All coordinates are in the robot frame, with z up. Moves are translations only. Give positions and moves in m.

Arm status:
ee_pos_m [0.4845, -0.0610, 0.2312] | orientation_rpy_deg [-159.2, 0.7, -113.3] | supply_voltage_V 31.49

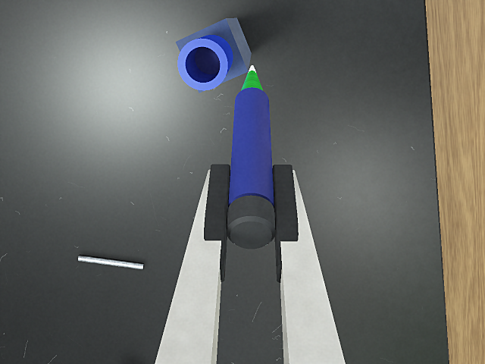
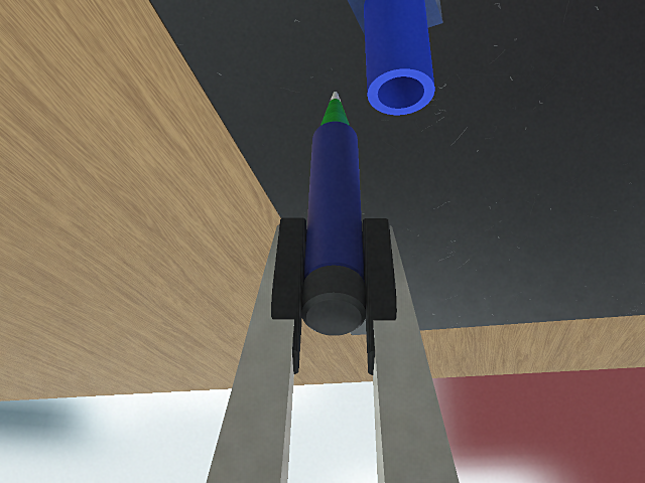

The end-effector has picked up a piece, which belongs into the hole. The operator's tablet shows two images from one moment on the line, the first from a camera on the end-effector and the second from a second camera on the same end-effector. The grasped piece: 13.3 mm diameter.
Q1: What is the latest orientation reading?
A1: [-159.2, 0.7, -113.3]
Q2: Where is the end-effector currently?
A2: [0.4845, -0.0610, 0.2312]
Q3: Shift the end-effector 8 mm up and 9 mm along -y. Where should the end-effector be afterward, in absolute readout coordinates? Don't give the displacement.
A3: [0.4845, -0.0700, 0.2392]
